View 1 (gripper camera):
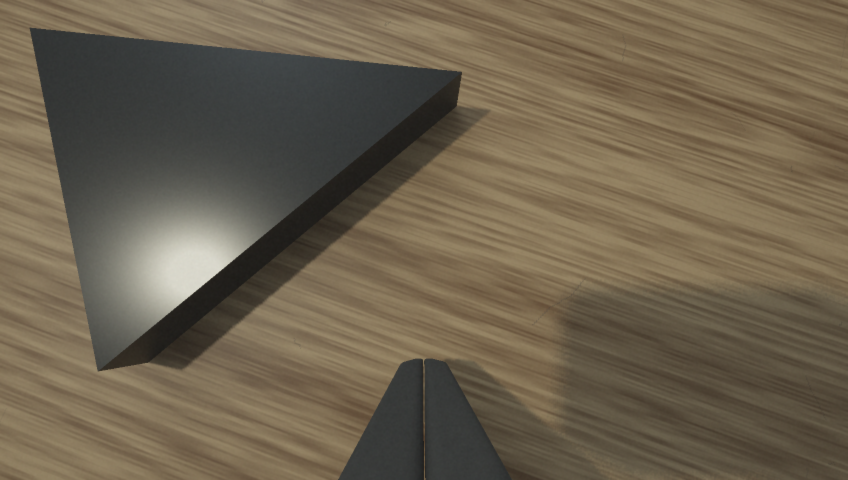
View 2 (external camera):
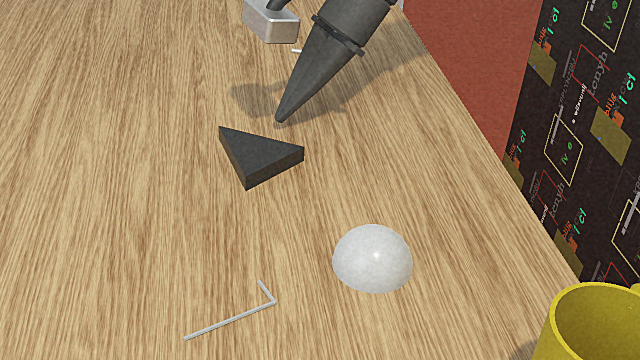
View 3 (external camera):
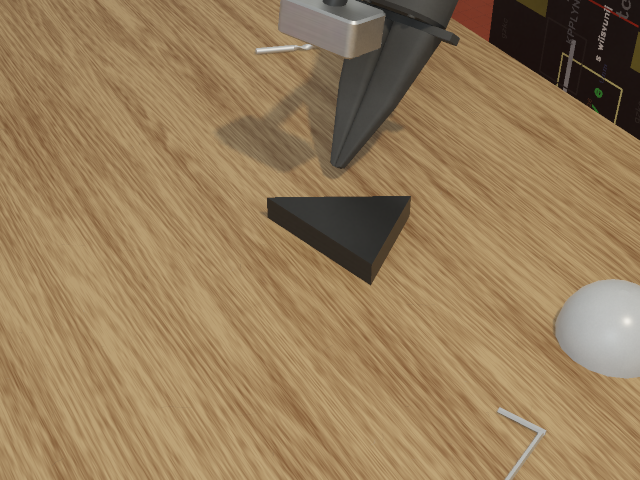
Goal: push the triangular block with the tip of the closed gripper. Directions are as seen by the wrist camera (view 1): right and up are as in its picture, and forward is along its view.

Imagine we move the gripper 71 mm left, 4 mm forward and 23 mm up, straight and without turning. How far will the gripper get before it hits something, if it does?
About 43 mm
